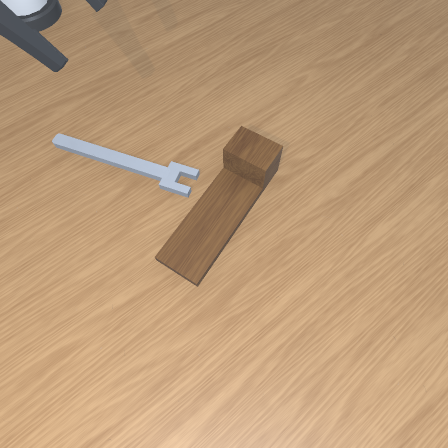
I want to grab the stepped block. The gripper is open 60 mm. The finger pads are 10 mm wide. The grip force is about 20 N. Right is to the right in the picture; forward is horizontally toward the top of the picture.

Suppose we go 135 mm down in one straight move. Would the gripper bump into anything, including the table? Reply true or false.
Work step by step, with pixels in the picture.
Path of the gripper's tip: [83, 34] to [132, 150]
Height above the table: 158 mm to 23 mm
Nothing is in the way.
Answer: false
